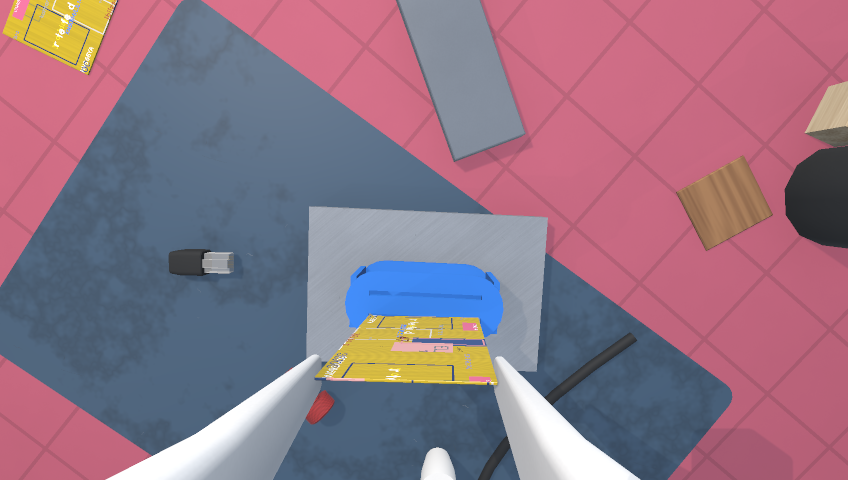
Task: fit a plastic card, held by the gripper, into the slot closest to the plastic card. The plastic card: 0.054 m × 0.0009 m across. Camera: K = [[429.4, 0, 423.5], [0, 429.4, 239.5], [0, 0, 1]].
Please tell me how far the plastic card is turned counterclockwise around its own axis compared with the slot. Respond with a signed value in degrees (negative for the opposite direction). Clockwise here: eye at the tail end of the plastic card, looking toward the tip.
+2
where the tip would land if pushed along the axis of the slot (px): (423,316)
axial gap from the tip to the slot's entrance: 2 mm
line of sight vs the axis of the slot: 16°
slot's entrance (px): (424,318)
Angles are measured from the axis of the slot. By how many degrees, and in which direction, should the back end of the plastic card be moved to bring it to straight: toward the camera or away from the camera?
3°, away from the camera
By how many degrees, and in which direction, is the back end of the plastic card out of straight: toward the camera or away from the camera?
3°, toward the camera
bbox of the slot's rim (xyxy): [368, 313, 480, 323]
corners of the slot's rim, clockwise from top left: (368,313), (480,318), (480,323), (368,318)
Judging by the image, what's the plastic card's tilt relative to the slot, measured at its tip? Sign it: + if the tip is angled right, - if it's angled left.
3°
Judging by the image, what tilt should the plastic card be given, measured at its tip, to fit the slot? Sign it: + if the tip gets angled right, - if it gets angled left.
-3°
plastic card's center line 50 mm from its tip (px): (414,346)
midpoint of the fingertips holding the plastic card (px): (407,372)
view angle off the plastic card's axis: 13°
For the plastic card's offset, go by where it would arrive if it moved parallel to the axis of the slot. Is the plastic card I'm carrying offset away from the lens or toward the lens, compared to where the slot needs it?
It's offset toward the lens.
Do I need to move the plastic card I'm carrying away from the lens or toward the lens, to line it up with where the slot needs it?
I need to move it away from the lens.
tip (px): (423,317)
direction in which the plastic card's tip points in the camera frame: [0.06, -0.04, 1.00]
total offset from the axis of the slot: 1 mm
